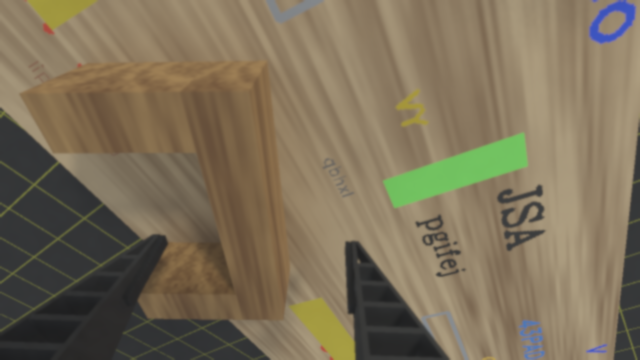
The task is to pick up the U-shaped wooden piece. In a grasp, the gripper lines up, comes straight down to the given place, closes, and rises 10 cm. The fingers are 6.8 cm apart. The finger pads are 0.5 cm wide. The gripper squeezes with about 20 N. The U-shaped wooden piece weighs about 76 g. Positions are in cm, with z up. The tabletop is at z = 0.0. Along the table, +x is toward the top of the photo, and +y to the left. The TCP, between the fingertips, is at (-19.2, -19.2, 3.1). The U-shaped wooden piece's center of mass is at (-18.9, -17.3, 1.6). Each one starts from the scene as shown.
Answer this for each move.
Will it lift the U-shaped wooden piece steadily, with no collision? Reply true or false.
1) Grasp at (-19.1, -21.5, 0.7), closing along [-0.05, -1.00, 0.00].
false
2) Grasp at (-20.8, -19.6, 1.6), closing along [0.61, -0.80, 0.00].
false
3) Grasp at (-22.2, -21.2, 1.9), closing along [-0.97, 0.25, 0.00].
false
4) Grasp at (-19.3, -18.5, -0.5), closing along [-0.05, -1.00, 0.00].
false
